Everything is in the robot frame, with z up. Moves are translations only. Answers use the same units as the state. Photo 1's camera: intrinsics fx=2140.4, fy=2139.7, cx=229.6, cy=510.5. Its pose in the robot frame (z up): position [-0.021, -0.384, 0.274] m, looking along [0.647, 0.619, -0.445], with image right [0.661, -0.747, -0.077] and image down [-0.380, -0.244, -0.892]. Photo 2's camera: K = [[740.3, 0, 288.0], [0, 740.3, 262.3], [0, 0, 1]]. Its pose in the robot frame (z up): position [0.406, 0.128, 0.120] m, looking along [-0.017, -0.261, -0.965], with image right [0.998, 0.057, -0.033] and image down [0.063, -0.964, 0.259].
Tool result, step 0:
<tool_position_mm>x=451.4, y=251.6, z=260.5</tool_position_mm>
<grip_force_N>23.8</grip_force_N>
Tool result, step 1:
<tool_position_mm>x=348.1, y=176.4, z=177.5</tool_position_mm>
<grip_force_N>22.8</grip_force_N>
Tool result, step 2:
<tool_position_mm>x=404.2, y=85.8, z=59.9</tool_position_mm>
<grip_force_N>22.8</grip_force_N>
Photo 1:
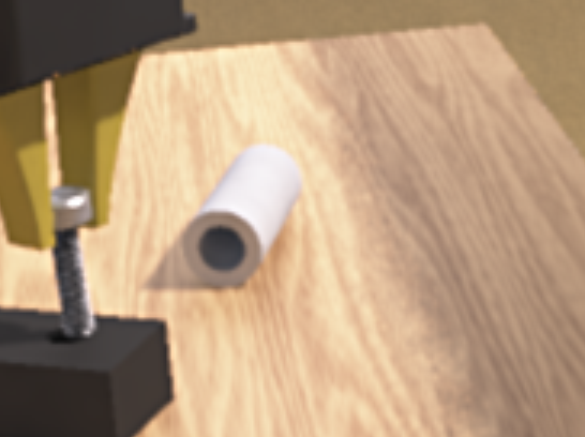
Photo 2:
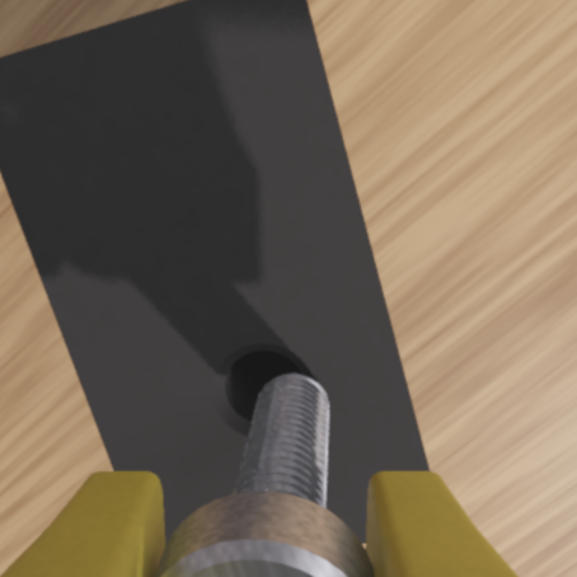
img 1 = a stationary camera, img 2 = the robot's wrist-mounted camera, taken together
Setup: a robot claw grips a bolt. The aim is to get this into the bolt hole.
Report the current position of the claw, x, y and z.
x=404.2, y=85.8, z=59.9
